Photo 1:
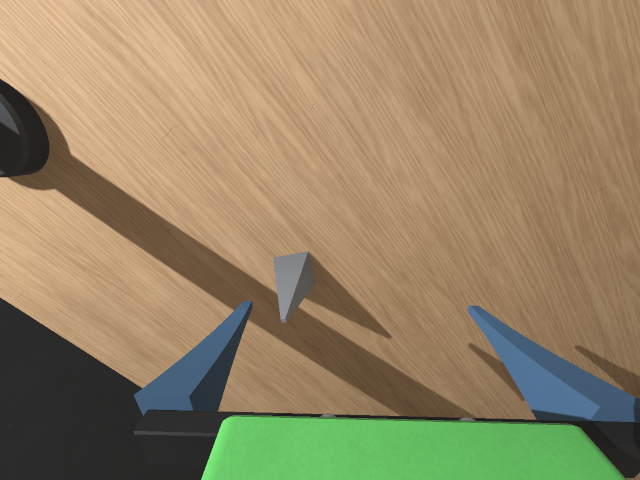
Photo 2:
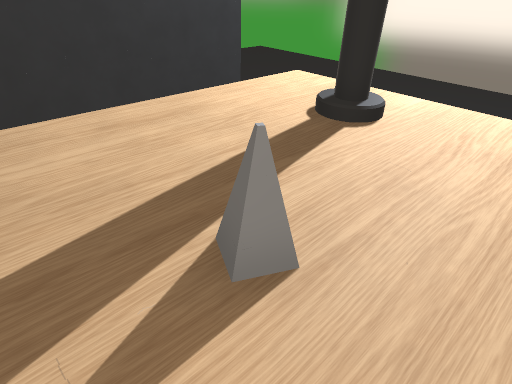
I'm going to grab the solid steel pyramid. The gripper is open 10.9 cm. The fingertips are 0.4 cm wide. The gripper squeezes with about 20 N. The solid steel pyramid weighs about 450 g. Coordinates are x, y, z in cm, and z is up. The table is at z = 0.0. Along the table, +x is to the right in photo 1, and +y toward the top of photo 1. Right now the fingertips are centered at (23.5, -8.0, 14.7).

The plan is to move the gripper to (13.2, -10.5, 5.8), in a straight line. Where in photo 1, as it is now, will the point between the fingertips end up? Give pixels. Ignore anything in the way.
(230, 263)

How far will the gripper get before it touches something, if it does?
All the way
